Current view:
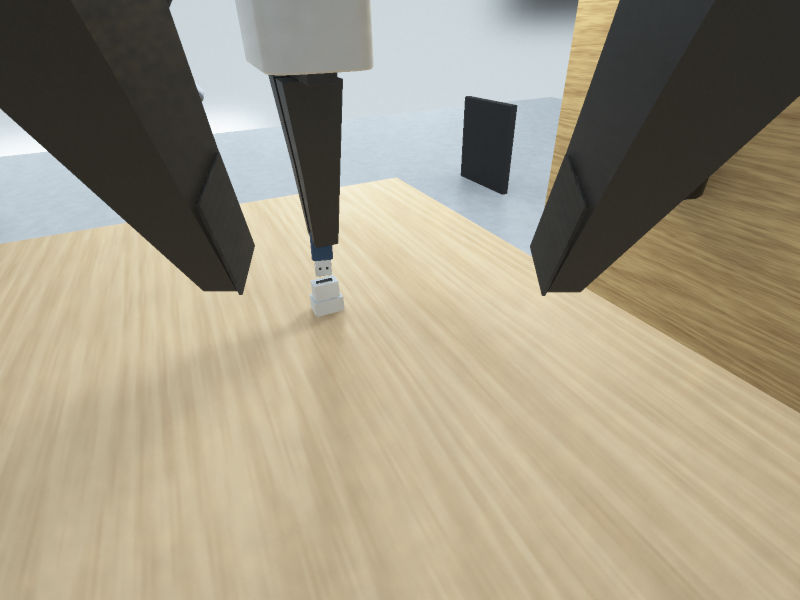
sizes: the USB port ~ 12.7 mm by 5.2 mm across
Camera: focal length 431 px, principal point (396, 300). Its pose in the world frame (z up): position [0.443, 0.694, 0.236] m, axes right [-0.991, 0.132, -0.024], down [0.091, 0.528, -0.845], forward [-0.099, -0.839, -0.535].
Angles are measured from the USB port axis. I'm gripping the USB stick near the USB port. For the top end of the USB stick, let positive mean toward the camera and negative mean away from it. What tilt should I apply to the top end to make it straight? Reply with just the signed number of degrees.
17
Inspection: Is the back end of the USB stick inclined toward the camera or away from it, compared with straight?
The back end is inclined 17° away from the camera.
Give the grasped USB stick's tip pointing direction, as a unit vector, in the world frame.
[0.03, 0.30, -0.96]
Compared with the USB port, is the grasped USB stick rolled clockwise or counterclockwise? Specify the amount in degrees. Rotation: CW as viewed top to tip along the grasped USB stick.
Can't tell exactly from this view: probably between 18 degrees clockwise and 12 degrees counterclockwise. I'd look again from closer, or from another side.
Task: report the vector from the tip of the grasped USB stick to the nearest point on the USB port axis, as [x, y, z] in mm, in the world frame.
[0.0, 3.5, 0.0]
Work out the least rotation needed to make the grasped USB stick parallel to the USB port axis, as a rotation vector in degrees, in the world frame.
[-17, 2, 0]
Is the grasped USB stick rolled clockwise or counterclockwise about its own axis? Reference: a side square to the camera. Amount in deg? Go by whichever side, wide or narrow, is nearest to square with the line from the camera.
Can't tell exactly from this view: somewhere between 4 degrees clockwise and 25 degrees counterclockwise. I'd look again from closer, or from another side.
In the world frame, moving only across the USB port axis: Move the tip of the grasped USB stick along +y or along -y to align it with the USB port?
+y
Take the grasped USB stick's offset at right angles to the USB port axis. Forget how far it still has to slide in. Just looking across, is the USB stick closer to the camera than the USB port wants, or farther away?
farther away
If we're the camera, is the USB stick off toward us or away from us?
away from us
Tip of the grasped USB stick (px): (323, 275)
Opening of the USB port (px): (324, 280)
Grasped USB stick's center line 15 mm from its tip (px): (322, 255)
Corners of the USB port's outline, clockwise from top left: (315, 281), (331, 277), (333, 280), (317, 284)
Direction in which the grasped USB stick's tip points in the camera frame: [0.04, 0.96, 0.26]
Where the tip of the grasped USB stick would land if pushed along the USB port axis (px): (324, 278)
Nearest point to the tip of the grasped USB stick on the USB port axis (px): (323, 277)
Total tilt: 17 degrees
